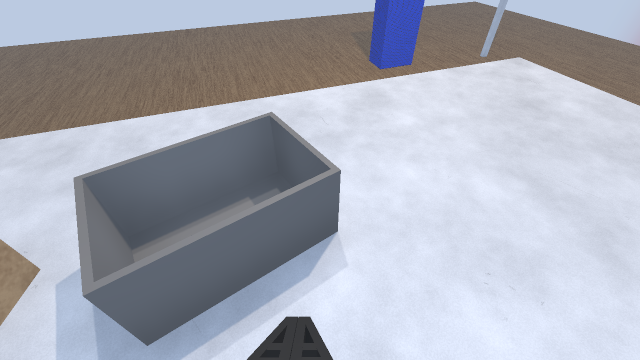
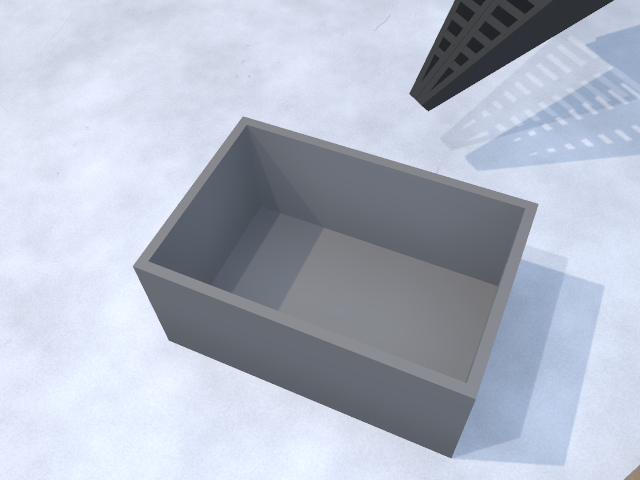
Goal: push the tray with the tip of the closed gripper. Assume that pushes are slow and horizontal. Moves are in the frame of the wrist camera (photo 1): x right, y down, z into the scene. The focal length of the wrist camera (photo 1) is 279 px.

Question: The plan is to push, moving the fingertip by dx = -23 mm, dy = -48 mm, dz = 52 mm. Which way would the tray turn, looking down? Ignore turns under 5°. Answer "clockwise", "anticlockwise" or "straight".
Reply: anticlockwise
